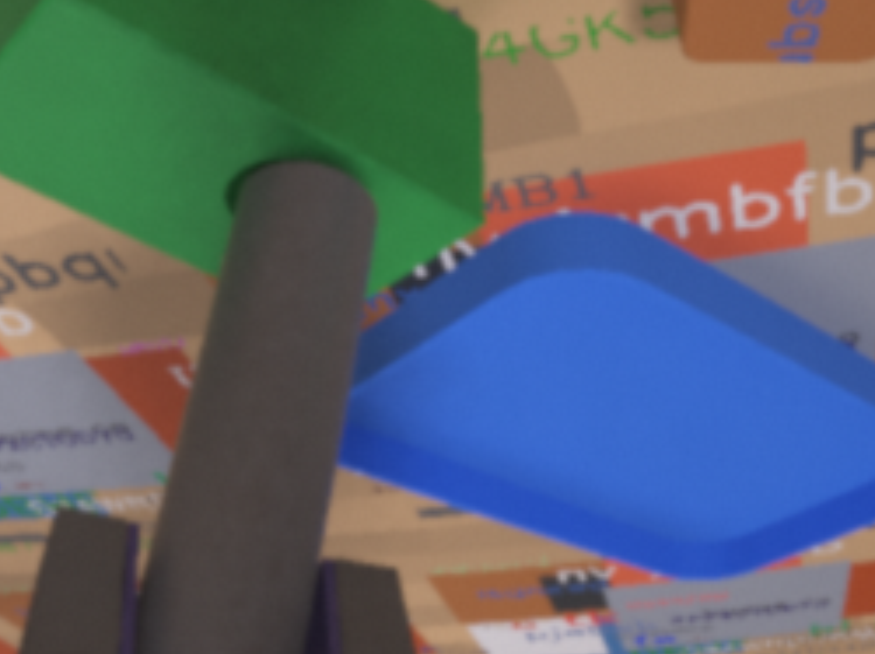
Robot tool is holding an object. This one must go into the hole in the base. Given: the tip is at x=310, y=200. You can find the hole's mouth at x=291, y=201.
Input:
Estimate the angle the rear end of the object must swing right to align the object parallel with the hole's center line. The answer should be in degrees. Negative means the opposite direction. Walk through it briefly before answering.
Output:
Tip at x=310, y=200
50 mm back along its center line: x=247, y=495
If it were straight, that would be at x=283, y=506
The difference has a component of 37.0 px left
At about 7.79 px/mm, that's 37.0 / 7.79 = 4.7 mm
Its rear end leans asin(4.7 / 50) = 5° that way, so its tip points right
Answer: +5

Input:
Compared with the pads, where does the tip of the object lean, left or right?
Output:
Right

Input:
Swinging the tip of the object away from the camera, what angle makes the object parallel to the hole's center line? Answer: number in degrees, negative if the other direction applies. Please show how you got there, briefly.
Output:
If it were straight, the object would be seen about 52° from end-on
It's seen about 50° from end-on
Its rear end leans 52 - 50 = 2° towards the camera, so its tip points away from the camera
Answer: -2

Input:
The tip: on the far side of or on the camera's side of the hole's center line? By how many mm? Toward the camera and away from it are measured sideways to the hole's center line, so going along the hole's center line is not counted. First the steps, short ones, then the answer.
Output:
Tip at x=310, y=200, hole at x=291, y=201
Gap along the axis ≈ 6.8 mm
Pushed straight in, it lands at x=313, y=165
Its miss has a component of 37.8 px towards the camera
Scale that way ≈ 3.96 px/mm
Offset = 37.8 / 3.96 = 9.5 mm
Answer: 9.5 mm to the camera's side
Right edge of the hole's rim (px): x=357, y=207
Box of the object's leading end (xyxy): [254, 161, 366, 236]
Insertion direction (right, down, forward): [0.11, -0.81, 0.57]
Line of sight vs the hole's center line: 52°
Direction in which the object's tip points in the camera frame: [0.20, -0.78, 0.59]
